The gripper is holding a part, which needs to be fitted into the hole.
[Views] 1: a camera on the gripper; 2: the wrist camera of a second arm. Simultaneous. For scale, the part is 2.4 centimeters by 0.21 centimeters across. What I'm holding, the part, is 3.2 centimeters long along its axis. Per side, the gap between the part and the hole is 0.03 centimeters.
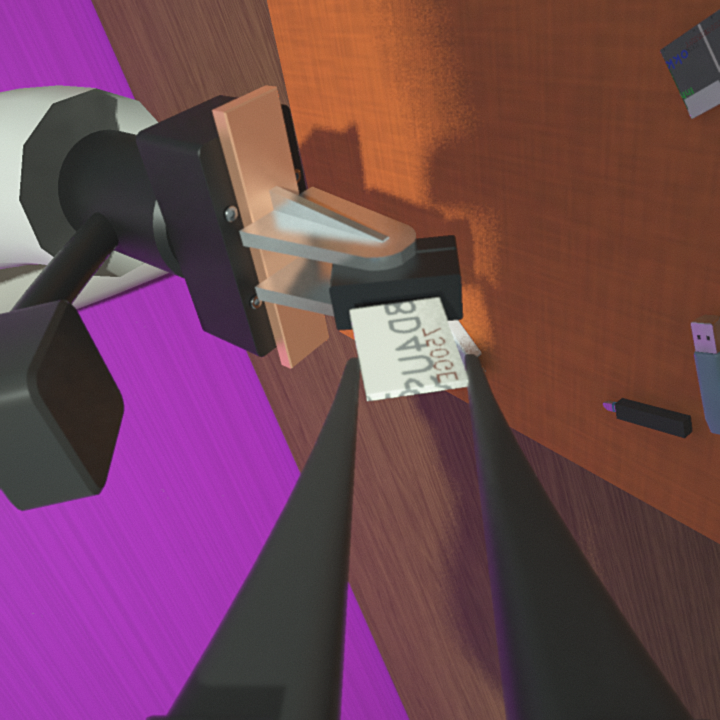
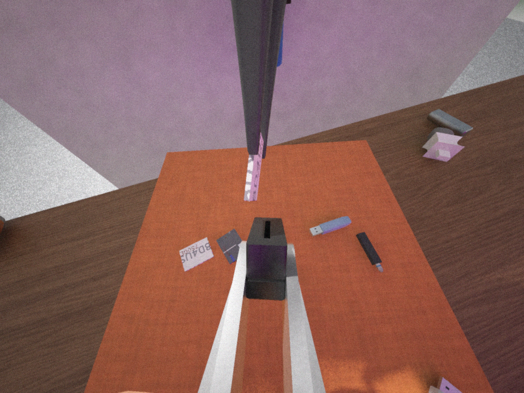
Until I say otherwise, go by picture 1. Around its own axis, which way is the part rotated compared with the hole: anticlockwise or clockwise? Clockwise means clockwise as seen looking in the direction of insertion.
Clockwise

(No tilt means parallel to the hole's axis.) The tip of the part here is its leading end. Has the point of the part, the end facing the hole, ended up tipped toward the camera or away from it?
Toward the camera

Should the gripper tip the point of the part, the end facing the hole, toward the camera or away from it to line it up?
Away from it

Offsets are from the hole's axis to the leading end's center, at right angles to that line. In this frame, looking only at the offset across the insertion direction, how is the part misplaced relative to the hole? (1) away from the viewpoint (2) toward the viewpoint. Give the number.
2

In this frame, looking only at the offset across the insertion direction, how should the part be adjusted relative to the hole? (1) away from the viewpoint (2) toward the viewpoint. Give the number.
1

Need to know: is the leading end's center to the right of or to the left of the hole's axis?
Left

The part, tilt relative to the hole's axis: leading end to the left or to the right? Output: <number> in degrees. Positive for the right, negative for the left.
-10

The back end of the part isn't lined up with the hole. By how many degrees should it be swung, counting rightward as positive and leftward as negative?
-10°
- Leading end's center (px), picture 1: (394, 306)
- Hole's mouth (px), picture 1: (396, 303)
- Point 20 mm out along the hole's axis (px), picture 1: (396, 345)
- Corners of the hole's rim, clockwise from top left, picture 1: (354, 303), (439, 295), (439, 303), (355, 311)
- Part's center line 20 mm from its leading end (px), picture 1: (408, 356)
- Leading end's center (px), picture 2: (251, 200)
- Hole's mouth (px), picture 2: (267, 228)
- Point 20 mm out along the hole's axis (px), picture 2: (268, 186)
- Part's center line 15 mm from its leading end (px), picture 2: (254, 168)
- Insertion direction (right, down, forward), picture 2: [-0.02, 0.99, 0.16]
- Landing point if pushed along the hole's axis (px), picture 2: (250, 227)
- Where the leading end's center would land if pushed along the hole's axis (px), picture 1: (394, 279)

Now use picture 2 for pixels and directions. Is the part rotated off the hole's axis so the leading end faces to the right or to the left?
Left

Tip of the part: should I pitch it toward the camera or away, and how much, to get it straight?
Away, 9°

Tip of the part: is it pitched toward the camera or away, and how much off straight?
Toward, 9°
